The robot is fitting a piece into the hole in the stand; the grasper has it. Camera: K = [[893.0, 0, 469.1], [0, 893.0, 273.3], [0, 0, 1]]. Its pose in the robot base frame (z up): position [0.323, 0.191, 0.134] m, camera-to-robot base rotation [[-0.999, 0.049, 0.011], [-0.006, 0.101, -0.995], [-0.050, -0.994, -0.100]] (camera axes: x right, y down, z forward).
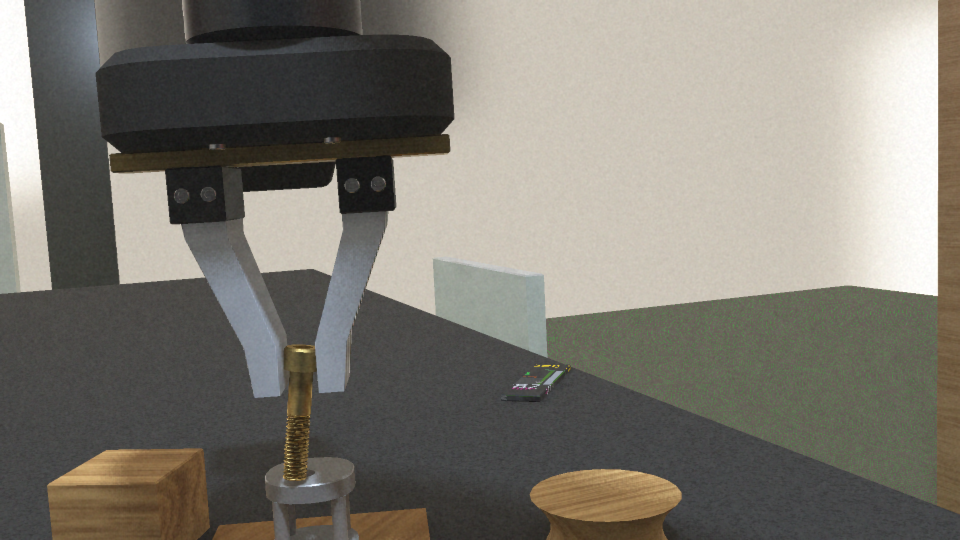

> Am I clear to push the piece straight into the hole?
Not yet. Swing the piece's tail end 7° left, pivoting on its lower end. Shift the piece 2 mm right and 9 mm away from the camera. Then slide it straight in.
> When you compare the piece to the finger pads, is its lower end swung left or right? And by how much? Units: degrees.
8° left
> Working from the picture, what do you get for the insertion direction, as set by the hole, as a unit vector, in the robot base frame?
[0.00, 0.00, -1.00]
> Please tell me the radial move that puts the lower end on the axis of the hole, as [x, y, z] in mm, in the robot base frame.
[-0.3, -9.7, 0.0]
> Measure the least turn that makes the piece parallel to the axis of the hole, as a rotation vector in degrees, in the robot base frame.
[-3, 7, 0]
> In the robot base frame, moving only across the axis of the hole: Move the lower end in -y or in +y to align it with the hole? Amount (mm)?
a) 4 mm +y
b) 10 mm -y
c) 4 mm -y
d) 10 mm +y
b
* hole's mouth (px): [301, 473]
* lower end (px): [294, 477]
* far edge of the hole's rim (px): [301, 469]
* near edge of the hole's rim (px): [302, 477]
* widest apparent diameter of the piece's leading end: 23 px
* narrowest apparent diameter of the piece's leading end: 7 px
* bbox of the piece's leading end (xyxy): [283, 474, 306, 481]
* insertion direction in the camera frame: [0.05, 0.99, 0.10]
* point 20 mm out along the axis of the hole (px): [297, 416]
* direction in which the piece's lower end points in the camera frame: [-0.07, 1.00, 0.06]
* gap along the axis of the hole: 2 mm
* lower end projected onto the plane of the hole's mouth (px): [295, 483]
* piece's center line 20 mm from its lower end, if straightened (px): [290, 419]
